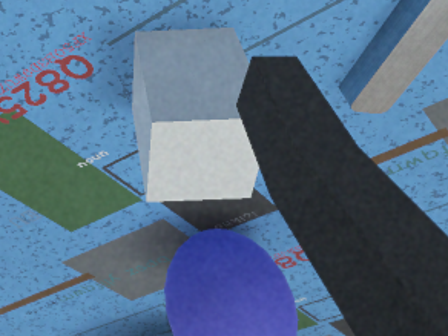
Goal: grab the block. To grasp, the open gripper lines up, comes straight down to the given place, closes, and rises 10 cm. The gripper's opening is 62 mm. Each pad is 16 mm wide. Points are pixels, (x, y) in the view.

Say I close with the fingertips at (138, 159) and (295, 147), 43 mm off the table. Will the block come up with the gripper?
Yes
